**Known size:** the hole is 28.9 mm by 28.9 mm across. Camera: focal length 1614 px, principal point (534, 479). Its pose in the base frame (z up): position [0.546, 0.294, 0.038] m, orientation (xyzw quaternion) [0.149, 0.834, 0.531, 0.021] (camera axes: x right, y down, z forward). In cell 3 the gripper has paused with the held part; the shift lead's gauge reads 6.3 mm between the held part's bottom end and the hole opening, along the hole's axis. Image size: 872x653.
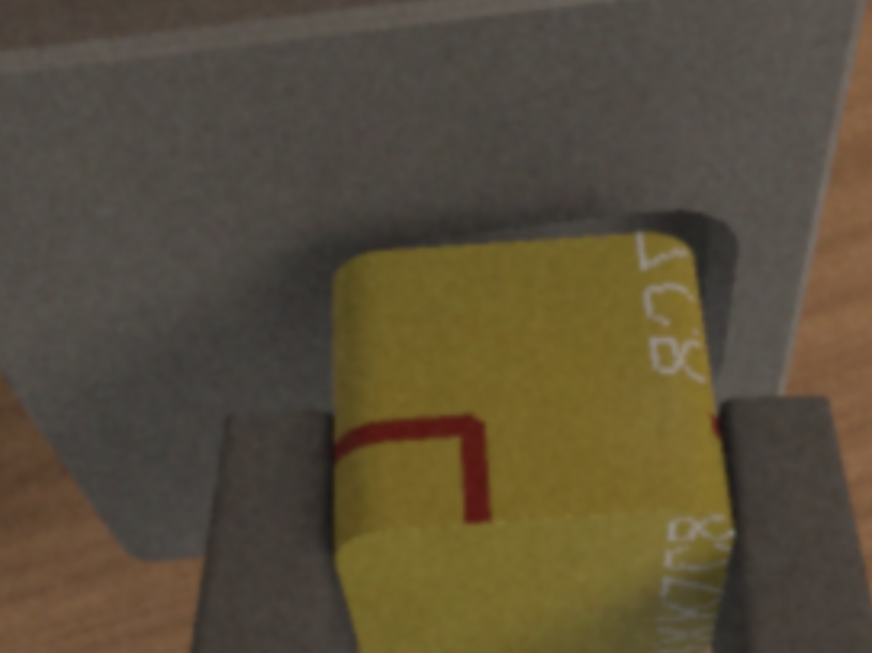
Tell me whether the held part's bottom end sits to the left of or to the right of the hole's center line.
left

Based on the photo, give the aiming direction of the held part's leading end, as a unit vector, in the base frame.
[-0.04, 0.07, -1.00]

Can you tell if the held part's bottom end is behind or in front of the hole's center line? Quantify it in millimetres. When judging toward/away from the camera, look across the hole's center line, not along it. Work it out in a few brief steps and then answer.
Leading end at (517, 346), hole at (542, 335)
Gap along the axis ≈ 6.3 mm
Pushed straight in, it lands at (507, 279)
Its miss has a component of 60.0 px toward the viewer
Scale that way ≈ 6.32 px/mm
Offset = 60.0 / 6.32 = 9.5 mm
Answer: in front, 9.5 mm

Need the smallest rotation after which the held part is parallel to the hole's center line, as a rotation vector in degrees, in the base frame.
[-4, -2, 0]

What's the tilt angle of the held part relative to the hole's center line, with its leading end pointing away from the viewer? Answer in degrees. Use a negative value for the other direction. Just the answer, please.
3

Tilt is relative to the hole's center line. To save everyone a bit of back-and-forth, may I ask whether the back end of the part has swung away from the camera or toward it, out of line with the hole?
Toward

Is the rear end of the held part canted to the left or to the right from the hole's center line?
left

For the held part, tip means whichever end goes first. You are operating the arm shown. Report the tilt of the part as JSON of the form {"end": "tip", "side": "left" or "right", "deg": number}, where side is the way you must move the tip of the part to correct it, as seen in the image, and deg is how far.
{"end": "tip", "side": "left", "deg": 3}
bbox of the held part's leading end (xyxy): [325, 229, 697, 443]
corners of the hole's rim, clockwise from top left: (352, 263), (718, 217), (698, 394), (395, 432)
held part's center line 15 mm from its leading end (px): (529, 512)
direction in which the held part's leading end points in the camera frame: [-0.07, -0.87, 0.49]
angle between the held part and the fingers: 6°
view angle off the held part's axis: 56°
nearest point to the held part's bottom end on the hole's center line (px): (551, 398)
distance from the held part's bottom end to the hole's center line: 9.7 mm
